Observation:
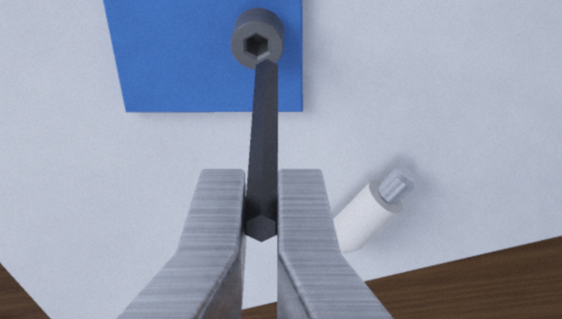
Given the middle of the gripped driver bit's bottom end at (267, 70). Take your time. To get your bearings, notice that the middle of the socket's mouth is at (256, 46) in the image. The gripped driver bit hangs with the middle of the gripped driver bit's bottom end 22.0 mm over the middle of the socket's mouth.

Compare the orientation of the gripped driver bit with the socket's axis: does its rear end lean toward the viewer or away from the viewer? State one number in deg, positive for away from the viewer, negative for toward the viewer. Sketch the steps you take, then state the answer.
Tip at (267, 70)
50 mm back along its center line: (264, 149)
If it were straight, that would be at (257, 169)
The difference has a component of 19.4 px toward the viewer
At about 3.18 px/mm, that's 19.4 / 3.18 = 6.1 mm
Its rear end leans asin(6.1 / 50) = 7° that way, so its tip points away from the viewer
Answer: -7
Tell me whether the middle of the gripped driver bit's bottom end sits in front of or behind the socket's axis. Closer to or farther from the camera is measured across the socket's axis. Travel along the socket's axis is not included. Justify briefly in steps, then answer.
Tip at (267, 70), socket at (256, 46)
Gap along the axis ≈ 22.0 mm
Pushed straight in, it lands at (270, 37)
Its miss has a component of 11.3 px toward the viewer
Scale that way ≈ 2.73 px/mm
Offset = 11.3 / 2.73 = 4.1 mm
Answer: In front
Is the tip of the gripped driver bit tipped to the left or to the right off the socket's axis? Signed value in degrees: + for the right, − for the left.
-1
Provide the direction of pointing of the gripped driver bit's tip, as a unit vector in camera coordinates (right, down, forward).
[0.00, -0.57, 0.82]
